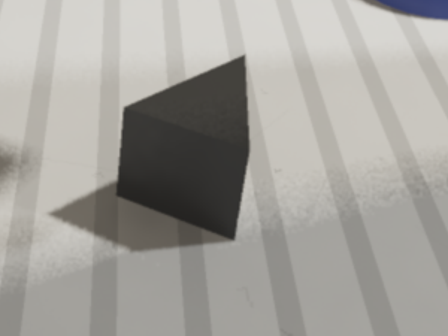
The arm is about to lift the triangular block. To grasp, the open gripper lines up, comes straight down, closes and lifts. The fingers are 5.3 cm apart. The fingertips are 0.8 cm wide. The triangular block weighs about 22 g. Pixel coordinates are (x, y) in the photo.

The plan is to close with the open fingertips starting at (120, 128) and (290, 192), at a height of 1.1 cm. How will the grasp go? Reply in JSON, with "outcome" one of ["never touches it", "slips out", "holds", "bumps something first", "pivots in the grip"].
{"outcome": "holds"}
